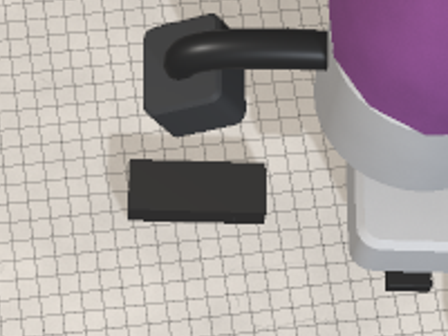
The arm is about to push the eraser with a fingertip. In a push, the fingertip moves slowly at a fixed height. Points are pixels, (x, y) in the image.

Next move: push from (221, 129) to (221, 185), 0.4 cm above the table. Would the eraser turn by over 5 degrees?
Yes.
